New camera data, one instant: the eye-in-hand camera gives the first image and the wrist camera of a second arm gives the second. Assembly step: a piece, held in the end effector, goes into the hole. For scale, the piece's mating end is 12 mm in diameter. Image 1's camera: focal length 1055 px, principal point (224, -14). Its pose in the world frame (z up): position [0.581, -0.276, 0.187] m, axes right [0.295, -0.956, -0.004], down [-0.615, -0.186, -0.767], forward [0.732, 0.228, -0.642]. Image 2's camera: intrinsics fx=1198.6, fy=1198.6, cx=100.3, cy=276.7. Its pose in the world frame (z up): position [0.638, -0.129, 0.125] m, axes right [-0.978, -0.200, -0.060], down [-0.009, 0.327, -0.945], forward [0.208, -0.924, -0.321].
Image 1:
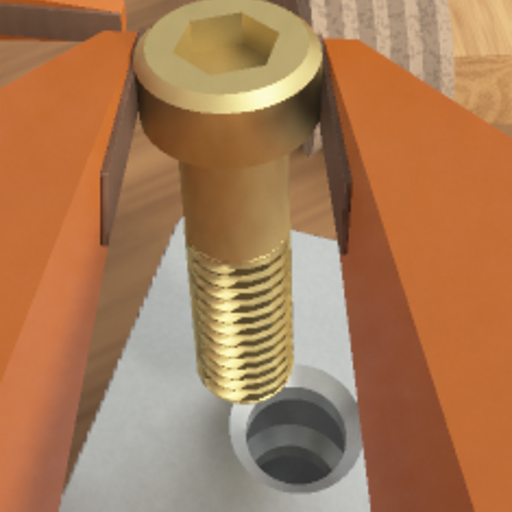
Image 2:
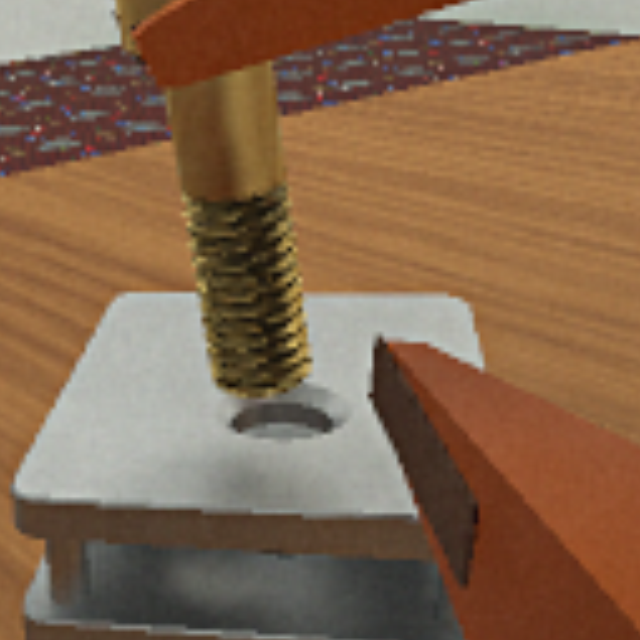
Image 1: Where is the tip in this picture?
(245, 364)
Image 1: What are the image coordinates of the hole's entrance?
(296, 425)
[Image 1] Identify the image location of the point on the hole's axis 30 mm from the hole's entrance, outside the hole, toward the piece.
(307, 283)
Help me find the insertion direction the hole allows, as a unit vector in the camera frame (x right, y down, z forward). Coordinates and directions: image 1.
[0.00, 0.77, 0.64]
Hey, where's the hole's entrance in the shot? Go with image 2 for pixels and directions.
(281, 409)
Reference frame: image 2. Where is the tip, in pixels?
(261, 374)
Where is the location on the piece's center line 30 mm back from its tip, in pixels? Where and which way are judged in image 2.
(225, 127)
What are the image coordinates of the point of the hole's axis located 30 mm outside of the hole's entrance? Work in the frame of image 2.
(278, 172)
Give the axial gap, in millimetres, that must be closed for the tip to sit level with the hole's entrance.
7.7 mm
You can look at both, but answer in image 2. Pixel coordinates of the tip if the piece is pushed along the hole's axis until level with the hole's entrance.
(263, 434)
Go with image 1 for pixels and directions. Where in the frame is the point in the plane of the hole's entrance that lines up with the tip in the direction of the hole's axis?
(245, 397)
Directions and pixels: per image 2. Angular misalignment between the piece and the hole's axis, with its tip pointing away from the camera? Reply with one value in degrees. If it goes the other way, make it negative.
4.2
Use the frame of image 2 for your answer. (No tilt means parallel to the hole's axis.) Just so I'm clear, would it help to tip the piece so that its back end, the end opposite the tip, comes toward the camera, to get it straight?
No
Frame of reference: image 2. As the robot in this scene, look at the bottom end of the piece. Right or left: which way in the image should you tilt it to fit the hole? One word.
left
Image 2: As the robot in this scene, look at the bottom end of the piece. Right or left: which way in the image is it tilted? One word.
right
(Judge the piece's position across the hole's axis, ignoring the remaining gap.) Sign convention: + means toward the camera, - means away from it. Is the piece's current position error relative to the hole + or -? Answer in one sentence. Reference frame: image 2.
The error is +.
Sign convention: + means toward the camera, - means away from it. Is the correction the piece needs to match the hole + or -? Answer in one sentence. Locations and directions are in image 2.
The correction is -.
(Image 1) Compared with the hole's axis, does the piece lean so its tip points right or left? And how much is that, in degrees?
Right, 3.2 degrees
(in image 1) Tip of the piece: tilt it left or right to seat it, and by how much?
Left by 3.2°
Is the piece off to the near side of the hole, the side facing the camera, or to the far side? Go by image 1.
far
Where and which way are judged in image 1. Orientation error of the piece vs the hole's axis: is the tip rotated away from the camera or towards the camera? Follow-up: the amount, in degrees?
Towards, 7.0 degrees
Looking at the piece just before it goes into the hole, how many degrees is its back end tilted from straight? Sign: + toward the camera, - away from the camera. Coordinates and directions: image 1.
-7.0°
